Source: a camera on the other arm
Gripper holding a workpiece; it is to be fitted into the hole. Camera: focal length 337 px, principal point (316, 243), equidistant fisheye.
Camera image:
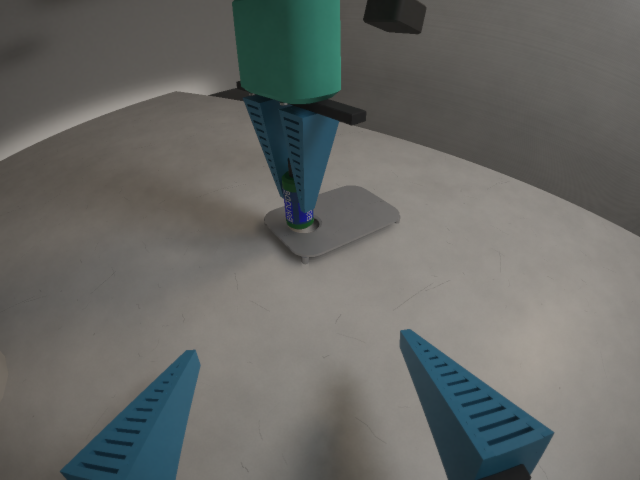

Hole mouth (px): (303, 222)
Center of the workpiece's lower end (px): (300, 222)
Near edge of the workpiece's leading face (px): (300, 229)
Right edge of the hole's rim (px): (319, 222)
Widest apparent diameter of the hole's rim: 31 px
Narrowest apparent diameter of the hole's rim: 18 px
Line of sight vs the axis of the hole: 55.7 degrees
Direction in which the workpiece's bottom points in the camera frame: [0.03, 0.76, 0.65]
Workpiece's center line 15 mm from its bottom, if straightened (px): (299, 205)
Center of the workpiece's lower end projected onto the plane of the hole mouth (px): (300, 226)
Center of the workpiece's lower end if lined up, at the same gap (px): (303, 219)

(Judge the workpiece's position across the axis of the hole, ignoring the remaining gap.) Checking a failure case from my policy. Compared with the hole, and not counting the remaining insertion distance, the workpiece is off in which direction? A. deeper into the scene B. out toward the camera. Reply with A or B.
B

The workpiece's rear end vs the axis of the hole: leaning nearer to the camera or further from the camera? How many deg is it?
Nearer, 2.7 degrees

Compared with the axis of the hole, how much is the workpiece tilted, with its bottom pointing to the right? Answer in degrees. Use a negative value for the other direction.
+2.4
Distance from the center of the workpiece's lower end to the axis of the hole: 5 mm
